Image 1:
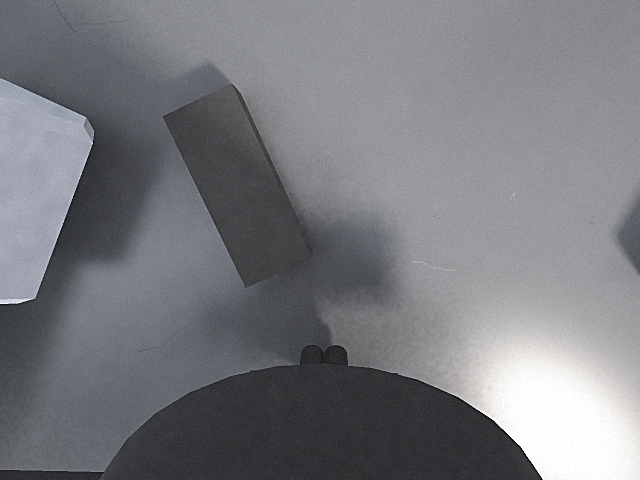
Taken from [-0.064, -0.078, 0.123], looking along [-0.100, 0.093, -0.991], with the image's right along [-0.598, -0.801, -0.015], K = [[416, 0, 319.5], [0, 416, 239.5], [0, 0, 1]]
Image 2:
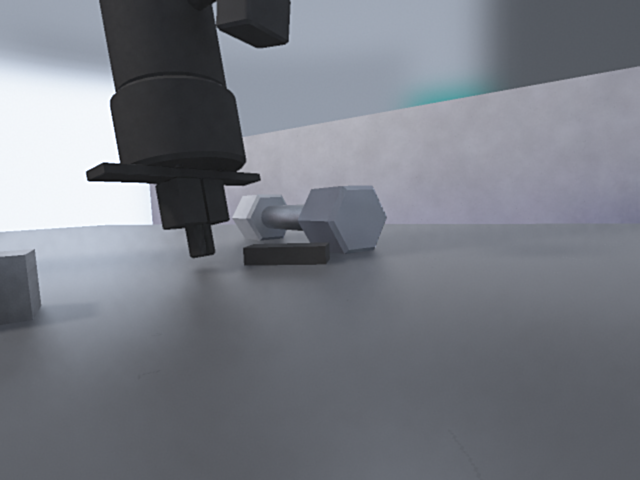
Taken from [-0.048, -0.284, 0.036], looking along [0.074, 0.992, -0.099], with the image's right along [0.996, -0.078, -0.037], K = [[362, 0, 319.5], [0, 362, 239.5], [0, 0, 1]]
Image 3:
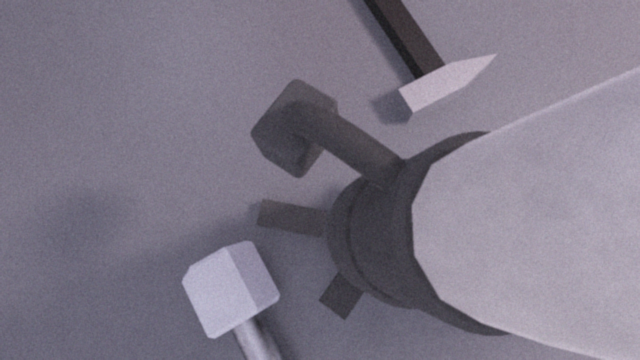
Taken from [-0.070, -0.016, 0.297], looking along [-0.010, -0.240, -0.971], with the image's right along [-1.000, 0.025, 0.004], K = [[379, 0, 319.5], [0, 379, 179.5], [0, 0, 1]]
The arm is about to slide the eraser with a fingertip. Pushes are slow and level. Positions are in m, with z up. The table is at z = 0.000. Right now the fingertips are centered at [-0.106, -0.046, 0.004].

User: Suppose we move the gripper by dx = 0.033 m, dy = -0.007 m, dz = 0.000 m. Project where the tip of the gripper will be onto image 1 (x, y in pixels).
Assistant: [276, 259]

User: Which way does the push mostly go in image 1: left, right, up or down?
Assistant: up

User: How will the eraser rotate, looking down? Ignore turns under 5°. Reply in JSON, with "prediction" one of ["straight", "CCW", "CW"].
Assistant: {"prediction": "straight"}
